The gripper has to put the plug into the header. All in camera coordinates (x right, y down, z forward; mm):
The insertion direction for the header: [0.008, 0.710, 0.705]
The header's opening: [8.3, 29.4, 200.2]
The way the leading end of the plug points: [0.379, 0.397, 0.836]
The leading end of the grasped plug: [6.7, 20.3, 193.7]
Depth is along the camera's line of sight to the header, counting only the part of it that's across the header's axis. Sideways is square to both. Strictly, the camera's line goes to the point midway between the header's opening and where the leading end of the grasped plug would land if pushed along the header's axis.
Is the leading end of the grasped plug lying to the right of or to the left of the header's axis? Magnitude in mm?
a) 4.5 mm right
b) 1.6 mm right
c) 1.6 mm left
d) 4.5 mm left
c

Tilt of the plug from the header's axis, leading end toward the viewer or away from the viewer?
Away

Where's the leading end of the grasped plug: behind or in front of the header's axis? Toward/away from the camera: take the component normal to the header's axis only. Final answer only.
Behind

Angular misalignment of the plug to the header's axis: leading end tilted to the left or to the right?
Right
